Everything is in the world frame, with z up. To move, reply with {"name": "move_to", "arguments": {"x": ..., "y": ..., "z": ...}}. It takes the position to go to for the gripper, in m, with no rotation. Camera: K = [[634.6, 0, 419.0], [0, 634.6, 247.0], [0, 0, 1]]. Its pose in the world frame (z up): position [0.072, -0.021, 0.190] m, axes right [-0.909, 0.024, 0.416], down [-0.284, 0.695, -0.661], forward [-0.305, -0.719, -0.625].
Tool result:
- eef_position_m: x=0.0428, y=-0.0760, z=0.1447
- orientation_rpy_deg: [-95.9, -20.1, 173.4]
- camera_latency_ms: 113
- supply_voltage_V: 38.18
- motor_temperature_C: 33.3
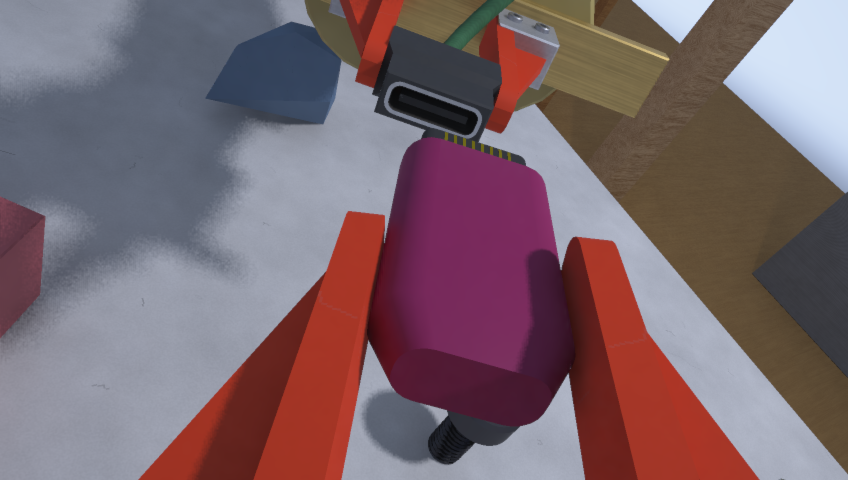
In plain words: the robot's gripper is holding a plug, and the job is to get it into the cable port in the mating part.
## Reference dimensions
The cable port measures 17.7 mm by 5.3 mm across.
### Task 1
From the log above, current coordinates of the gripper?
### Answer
x=0.0428, y=-0.0760, z=0.1447
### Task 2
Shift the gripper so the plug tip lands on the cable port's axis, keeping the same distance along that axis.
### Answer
{"name": "move_to", "arguments": {"x": 0.0485, "y": -0.0763, "z": 0.1391}}
